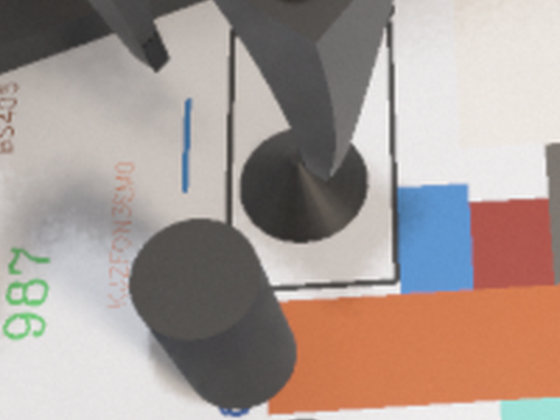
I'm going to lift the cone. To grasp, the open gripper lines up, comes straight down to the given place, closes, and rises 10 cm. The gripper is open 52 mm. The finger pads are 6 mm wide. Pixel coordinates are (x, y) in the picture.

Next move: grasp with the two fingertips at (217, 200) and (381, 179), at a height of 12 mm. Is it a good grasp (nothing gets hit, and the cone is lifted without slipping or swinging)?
No
